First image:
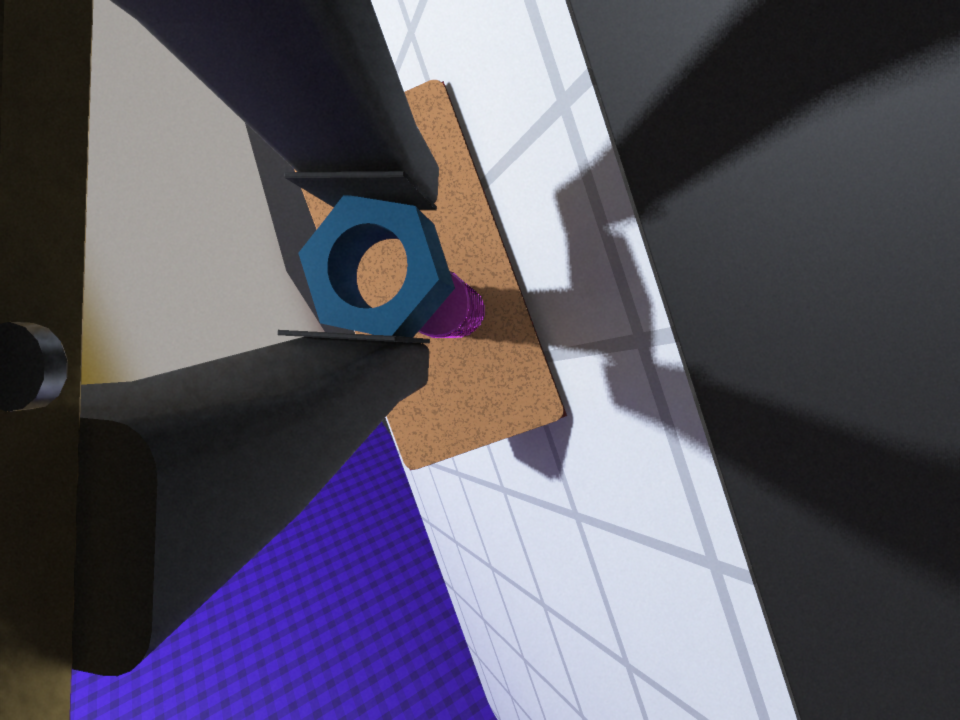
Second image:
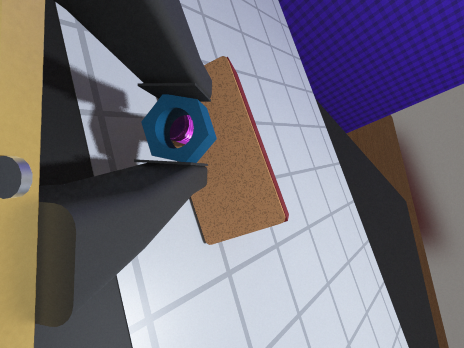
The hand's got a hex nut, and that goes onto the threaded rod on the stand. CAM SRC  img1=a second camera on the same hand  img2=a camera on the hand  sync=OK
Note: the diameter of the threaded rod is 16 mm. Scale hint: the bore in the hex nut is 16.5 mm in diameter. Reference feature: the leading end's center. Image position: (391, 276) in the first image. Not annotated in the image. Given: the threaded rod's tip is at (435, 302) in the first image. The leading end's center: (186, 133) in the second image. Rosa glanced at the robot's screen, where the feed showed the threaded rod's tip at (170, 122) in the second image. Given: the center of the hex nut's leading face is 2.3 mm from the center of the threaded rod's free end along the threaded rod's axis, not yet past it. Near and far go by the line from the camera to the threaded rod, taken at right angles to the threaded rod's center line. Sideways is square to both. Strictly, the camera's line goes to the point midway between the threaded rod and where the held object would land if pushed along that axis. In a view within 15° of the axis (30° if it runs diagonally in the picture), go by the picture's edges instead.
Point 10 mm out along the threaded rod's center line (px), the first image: (425, 299)
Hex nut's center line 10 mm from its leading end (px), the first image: (374, 268)
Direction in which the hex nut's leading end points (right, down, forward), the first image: [0.18, -0.02, 0.98]
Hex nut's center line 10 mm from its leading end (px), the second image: (177, 129)
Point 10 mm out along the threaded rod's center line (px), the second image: (159, 117)
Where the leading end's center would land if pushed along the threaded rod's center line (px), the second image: (188, 134)
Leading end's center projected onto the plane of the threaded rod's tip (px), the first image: (394, 277)
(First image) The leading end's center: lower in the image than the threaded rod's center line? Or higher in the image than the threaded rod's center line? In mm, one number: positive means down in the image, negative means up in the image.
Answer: -6
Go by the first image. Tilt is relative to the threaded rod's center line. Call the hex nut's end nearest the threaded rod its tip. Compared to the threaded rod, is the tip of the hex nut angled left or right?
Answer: Right.
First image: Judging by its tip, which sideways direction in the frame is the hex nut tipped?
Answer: Right
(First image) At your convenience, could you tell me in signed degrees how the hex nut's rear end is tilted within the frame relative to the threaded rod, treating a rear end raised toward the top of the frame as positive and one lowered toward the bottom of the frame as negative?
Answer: +2°
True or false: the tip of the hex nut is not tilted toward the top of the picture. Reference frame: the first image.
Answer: True
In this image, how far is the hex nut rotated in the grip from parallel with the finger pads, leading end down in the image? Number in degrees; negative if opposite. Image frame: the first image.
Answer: 0
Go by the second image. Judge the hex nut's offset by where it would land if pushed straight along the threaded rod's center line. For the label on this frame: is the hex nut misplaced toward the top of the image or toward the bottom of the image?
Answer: Bottom
